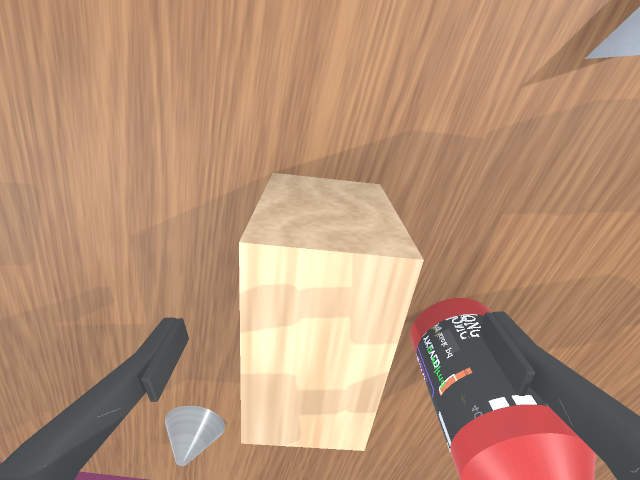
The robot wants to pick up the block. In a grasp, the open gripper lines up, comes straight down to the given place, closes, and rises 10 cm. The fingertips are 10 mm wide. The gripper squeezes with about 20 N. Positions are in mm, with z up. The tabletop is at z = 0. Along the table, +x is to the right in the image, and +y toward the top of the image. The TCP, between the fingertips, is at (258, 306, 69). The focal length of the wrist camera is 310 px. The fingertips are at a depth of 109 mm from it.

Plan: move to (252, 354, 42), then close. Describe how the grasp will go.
The fingers miss it, and close on air.

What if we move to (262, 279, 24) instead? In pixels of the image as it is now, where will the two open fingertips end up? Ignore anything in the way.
(236, 305) and (435, 302)

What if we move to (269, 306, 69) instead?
(216, 328) and (511, 322)

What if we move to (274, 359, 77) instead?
(195, 191) and (609, 183)

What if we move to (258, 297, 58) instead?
(201, 327) and (463, 322)

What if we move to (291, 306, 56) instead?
(283, 303) and (549, 298)

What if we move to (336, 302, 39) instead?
(388, 286) and (622, 282)
